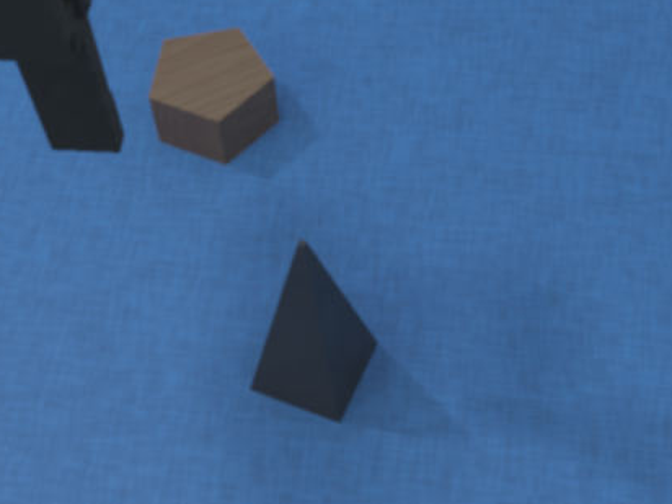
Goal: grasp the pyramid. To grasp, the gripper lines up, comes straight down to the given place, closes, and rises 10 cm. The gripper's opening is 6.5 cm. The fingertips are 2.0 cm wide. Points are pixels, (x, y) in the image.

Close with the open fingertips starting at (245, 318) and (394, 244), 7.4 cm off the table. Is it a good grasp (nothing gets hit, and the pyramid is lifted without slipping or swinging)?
Yes
